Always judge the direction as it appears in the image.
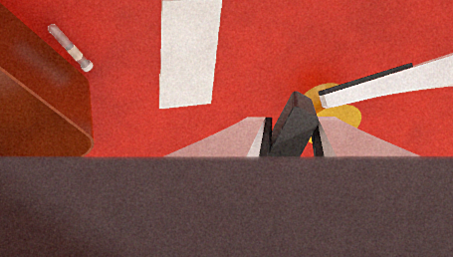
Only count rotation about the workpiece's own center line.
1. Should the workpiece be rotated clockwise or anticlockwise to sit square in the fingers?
Anticlockwise

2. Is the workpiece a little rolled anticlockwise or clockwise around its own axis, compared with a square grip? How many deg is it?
29° clockwise
